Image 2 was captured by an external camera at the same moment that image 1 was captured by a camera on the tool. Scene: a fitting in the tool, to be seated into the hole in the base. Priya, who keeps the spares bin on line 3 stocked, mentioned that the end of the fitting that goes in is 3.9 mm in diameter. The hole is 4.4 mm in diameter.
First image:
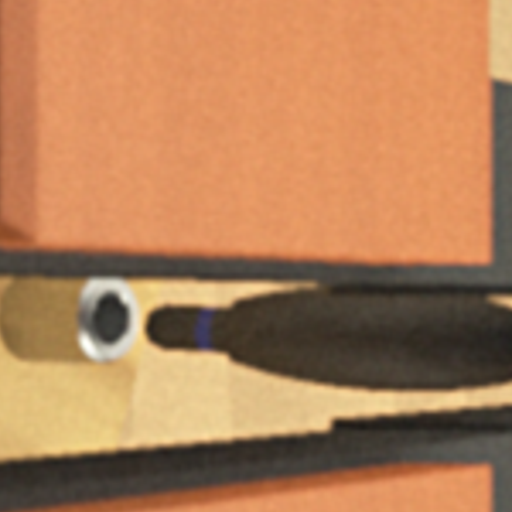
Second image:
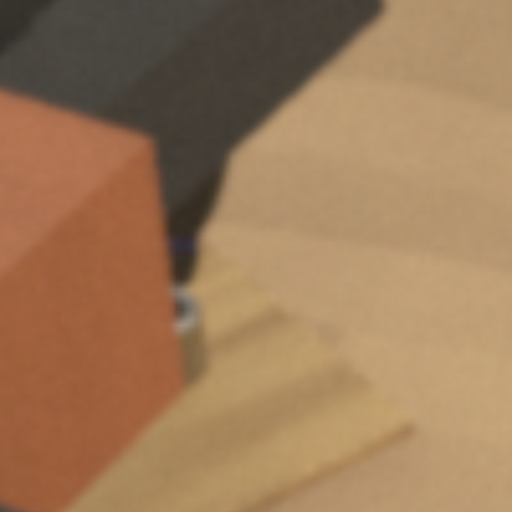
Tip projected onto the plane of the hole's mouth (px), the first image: (126, 326)
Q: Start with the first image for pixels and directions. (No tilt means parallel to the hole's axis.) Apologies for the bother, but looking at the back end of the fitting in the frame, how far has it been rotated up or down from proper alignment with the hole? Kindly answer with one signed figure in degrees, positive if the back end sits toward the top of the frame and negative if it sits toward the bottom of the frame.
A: -3°
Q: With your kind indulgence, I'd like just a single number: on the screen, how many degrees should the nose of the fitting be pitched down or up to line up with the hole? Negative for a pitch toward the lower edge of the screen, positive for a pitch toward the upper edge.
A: -3°
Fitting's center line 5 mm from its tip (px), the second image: (181, 237)
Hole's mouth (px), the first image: (112, 318)
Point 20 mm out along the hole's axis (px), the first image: (334, 318)
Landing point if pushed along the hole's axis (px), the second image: (179, 300)
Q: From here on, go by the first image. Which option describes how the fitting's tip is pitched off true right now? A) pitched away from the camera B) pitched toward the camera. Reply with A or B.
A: B
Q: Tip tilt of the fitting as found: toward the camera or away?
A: As found, the tip is tilted 15° toward the camera.
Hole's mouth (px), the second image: (164, 307)
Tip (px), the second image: (177, 282)
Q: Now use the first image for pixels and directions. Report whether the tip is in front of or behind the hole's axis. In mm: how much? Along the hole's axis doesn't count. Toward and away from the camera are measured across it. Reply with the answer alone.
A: Behind, 1.7 mm
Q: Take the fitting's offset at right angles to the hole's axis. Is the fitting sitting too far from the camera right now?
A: Yes
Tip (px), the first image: (150, 326)
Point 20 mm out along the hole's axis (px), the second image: (141, 144)
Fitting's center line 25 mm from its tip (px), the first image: (462, 342)
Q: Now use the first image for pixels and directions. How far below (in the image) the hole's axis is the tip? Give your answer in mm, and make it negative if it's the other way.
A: 0.6
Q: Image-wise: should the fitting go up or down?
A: Up
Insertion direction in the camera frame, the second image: [0.04, 0.80, 0.59]
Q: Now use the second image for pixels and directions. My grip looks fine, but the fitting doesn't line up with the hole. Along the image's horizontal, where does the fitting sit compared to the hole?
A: To the right of it.
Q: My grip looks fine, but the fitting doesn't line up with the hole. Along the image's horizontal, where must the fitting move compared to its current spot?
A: To the left of it.
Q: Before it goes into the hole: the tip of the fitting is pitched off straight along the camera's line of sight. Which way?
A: Toward the lens
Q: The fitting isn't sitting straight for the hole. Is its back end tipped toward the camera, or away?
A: Away
